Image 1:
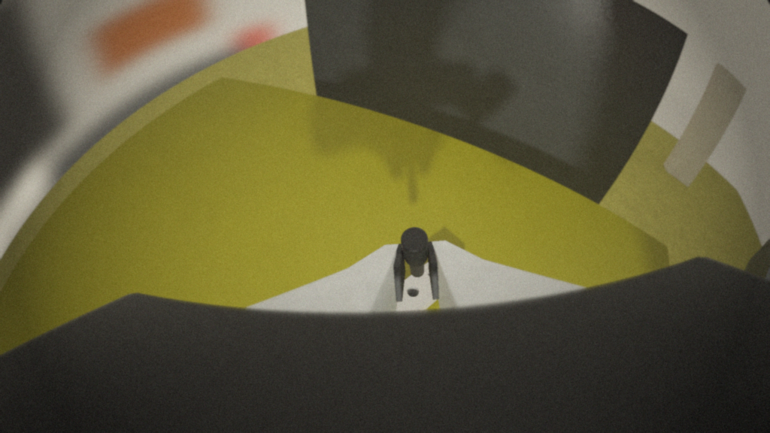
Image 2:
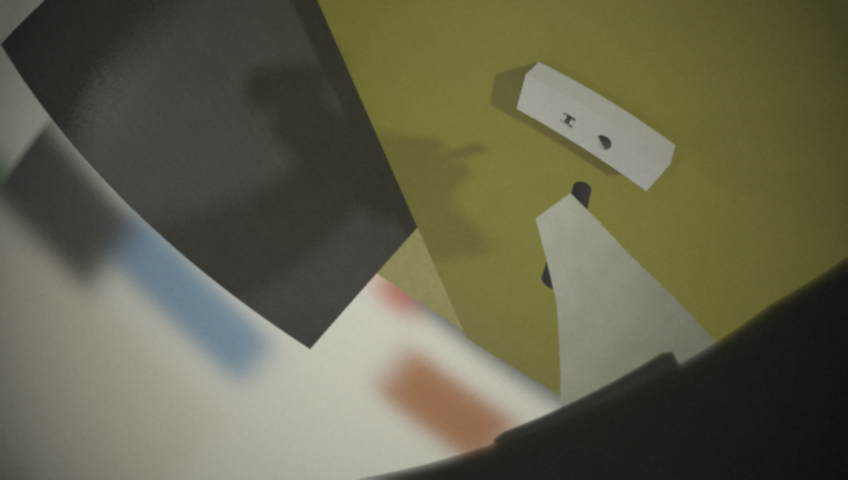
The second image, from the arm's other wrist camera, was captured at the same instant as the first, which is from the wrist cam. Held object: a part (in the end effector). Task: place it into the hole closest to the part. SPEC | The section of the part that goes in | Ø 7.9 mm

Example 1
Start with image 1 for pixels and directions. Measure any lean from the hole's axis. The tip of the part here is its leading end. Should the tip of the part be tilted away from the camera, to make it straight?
No
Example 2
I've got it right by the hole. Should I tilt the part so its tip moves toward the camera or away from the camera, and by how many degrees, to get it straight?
Tip toward the camera, 12°
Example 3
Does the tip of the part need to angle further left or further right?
Further left
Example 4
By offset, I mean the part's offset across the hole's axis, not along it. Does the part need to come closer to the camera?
No.
